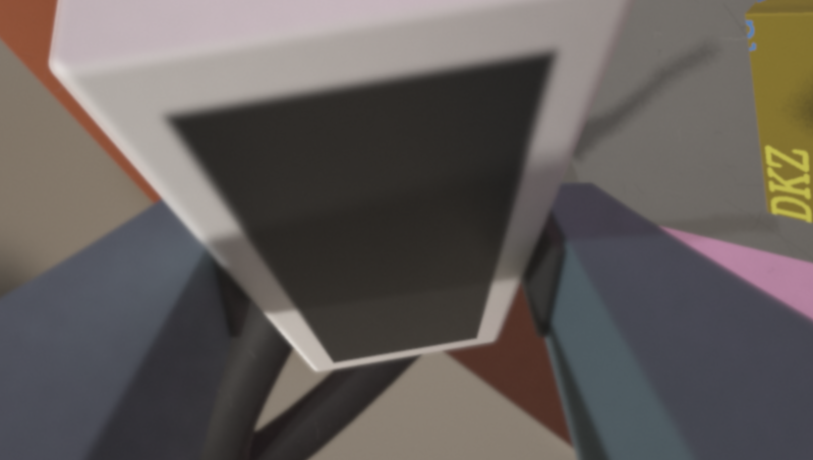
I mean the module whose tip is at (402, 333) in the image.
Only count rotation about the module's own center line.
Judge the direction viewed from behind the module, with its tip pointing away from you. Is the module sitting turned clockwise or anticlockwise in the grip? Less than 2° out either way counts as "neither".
Anticlockwise
